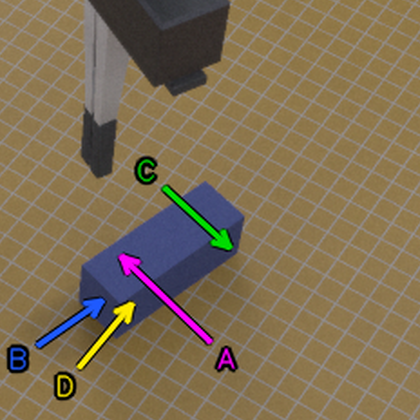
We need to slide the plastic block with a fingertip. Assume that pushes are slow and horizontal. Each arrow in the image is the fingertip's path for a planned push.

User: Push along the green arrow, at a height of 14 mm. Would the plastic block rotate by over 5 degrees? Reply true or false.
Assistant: true
